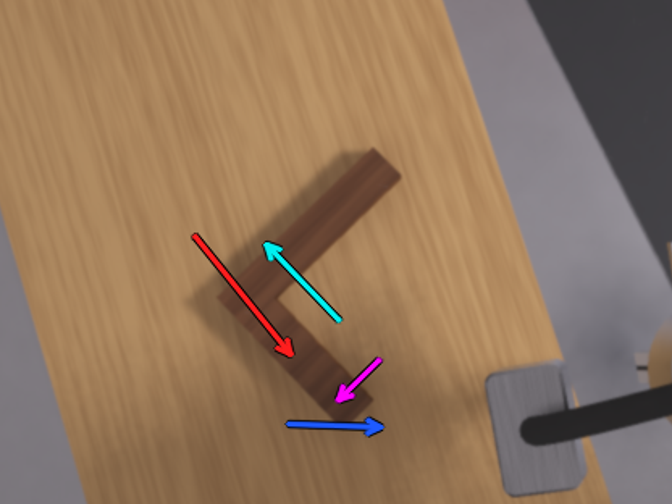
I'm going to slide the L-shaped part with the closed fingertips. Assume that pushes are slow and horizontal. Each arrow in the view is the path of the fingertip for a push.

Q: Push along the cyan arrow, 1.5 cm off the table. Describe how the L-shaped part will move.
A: It slides along with almost no turn.
